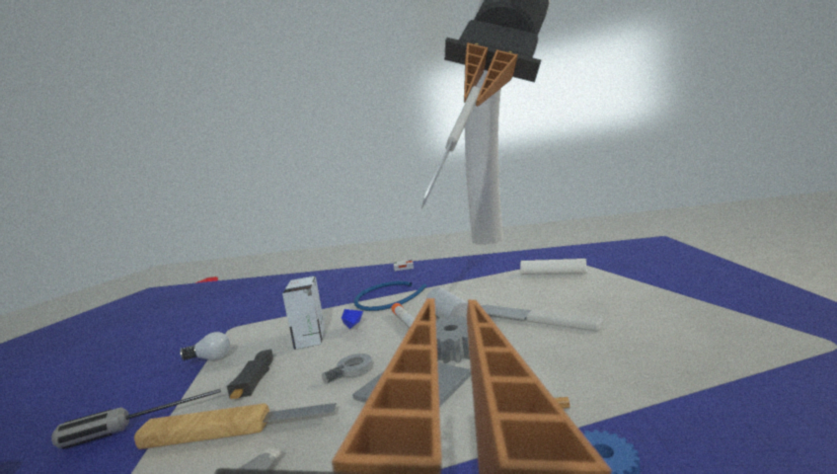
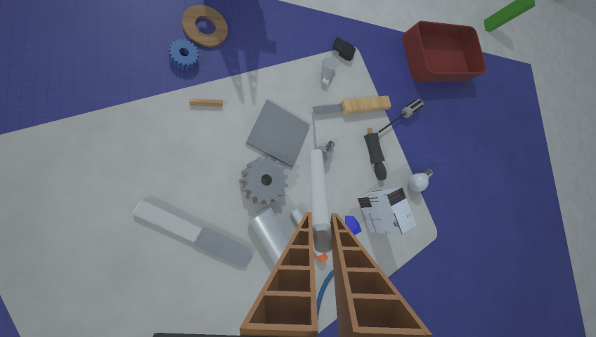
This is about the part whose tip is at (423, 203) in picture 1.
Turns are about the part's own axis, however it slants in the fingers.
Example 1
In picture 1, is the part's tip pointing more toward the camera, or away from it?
toward
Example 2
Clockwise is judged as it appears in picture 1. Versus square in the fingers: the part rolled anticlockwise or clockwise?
clockwise
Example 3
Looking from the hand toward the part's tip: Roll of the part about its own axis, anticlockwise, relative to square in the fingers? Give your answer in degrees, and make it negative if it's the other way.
+9
